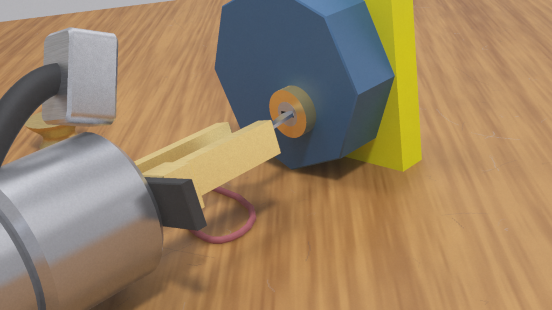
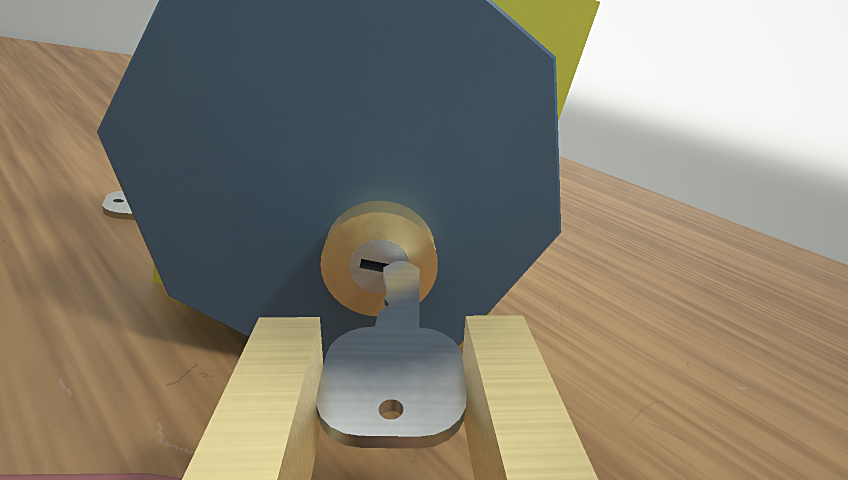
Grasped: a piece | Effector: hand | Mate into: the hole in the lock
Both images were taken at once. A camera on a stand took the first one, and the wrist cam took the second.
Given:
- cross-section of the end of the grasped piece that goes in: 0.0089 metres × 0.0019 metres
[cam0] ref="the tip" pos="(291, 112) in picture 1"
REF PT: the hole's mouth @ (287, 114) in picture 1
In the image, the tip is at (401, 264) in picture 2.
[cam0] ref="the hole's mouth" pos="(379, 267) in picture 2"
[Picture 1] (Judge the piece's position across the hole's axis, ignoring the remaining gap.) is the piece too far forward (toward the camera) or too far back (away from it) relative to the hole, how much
too far forward, 5.4 mm
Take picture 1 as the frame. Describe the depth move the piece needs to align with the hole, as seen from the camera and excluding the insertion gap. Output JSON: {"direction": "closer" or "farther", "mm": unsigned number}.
{"direction": "farther", "mm": 5.4}
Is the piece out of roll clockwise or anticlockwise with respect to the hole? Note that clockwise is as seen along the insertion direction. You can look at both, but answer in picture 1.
anticlockwise
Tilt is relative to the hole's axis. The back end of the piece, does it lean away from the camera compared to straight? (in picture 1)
Yes
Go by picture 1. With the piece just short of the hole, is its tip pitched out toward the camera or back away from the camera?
Out toward the camera
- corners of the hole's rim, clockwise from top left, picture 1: (281, 110), (293, 113), (293, 117), (281, 114)
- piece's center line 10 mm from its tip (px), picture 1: (279, 120)
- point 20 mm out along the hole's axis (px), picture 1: (262, 126)
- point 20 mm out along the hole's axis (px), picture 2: (376, 311)
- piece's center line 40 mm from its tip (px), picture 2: (392, 393)
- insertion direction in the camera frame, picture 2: [-0.06, -0.40, 0.91]
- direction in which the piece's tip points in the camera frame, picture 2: [-0.01, -0.50, 0.87]
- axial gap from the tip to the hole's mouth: 1.3 mm
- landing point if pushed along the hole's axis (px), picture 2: (401, 262)
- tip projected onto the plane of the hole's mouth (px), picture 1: (293, 111)
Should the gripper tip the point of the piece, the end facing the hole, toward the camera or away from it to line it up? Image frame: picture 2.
Away from it
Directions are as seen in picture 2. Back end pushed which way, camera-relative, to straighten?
Toward the camera.
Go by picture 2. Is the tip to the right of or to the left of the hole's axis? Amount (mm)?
right, 5.2 mm
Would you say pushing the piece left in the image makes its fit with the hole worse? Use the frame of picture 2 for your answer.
No
